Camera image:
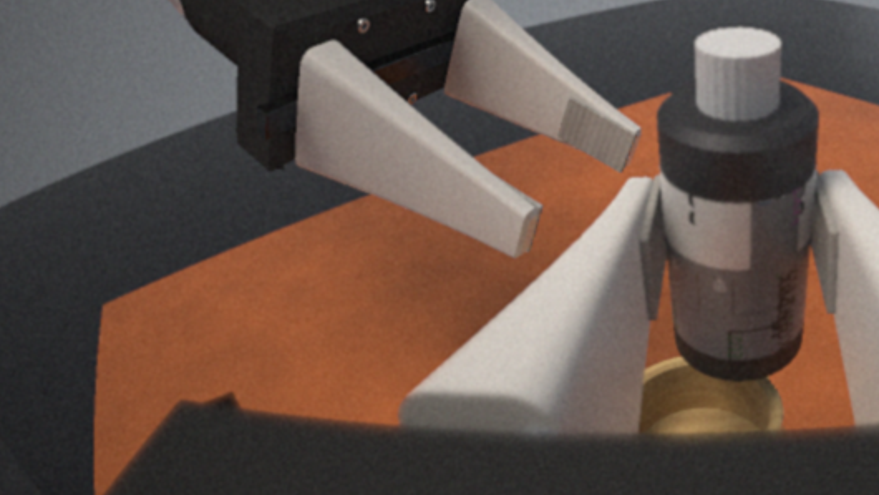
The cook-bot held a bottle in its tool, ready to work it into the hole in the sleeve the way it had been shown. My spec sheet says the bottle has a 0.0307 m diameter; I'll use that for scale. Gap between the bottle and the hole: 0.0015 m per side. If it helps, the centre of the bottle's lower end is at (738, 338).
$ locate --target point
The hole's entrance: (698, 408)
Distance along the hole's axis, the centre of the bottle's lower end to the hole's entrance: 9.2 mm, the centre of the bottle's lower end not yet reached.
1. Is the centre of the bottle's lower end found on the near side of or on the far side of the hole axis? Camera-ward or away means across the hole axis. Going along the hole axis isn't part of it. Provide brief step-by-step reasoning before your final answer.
Leading end at (738, 338), hole at (698, 408)
Gap along the axis ≈ 9.2 mm
Pushed straight in, it lands at (739, 367)
Its miss has a component of 39.3 px to the far side
Scale that way ≈ 2.82 px/mm
Offset = 39.3 / 2.82 = 13.9 mm
So: Far side
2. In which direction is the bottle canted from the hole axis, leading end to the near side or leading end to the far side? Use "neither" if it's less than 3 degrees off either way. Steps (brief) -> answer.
If it were straight, the bottle would be seen about 51° from end-on
It's seen about 44° from end-on
Its upper end leans 51 - 44 = 7° to the near side, so its leading end points to the far side
So: Far side
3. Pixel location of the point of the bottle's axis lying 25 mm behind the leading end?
(738, 258)
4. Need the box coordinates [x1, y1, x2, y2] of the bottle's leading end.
[683, 301, 793, 380]
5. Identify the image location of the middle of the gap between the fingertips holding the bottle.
(737, 208)
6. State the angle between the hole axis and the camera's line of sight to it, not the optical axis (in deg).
45
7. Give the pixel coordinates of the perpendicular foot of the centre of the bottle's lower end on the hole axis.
(696, 379)
